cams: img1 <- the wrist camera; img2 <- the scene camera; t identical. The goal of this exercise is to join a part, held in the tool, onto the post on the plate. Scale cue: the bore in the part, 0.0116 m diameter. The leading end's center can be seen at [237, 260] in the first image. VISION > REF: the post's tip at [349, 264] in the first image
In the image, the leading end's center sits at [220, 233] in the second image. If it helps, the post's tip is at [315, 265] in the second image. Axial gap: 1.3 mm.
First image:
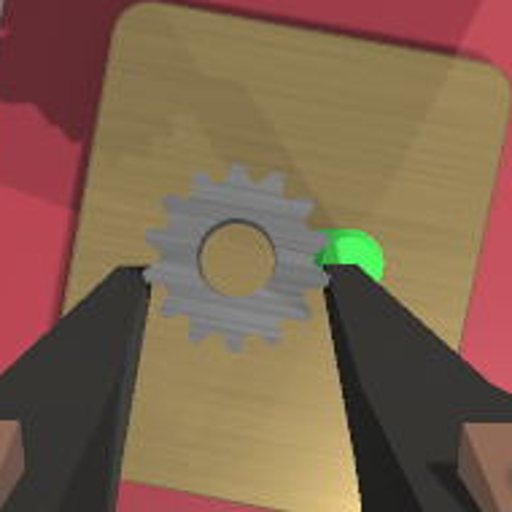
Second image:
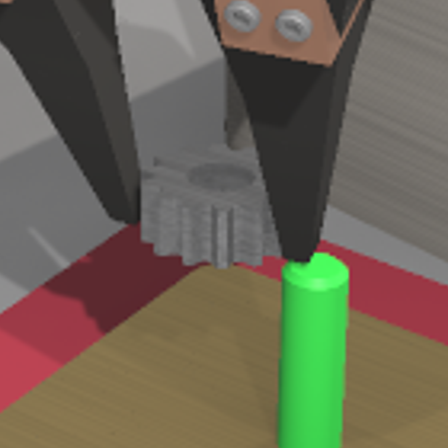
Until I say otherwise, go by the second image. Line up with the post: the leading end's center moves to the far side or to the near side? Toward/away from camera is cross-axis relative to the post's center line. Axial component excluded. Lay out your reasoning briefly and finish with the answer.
Leading end at [220, 233], post at [315, 265]
Gap along the axis ≈ 1.3 mm
Pushed straight on, it lands at [220, 239]
Its miss has a component of 21.6 px to the far side
Scale that way ≈ 3.07 px/mm
Offset = 21.6 / 3.07 = 7.0 mm
Answer: Near side

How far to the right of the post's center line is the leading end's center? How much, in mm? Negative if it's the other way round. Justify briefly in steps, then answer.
Leading end at [220, 233], post at [315, 265]
Gap along the axis ≈ 1.3 mm
Pushed straight on, it lands at [220, 239]
Its miss has a component of 96.6 px left
Scale that way ≈ 5.96 px/mm
Offset = 96.6 / 5.96 = 16.2 mm
Answer: -16.2

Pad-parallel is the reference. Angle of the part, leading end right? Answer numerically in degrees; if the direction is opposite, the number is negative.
1

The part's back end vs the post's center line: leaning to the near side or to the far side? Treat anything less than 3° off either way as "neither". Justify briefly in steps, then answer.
Leading end at [220, 233]
10 mm back along its center line: [221, 179]
If it were straight, that would be at [221, 182]
The difference has a component of 2.5 px to the far side
At about 2.94 px/mm, that's 2.5 / 2.94 = 0.9 mm
Its back end leans asin(0.9 / 10) = 5° that way, so its leading end points to the near side
Answer: Far side
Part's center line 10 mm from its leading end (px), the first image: [236, 258]
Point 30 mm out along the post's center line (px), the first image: [385, 274]
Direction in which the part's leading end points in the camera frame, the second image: [0.03, 0.94, 0.34]
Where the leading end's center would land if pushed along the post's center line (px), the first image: [237, 260]
